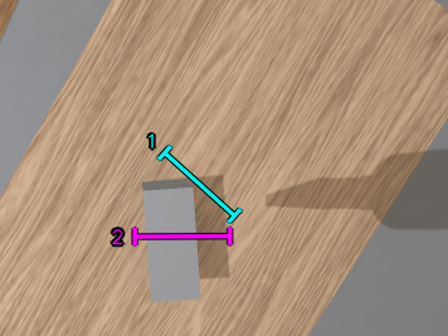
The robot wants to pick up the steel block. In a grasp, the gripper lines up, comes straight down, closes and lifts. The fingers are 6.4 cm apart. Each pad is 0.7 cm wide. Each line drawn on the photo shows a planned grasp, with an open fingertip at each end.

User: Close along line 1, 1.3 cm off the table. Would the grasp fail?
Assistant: Yes.
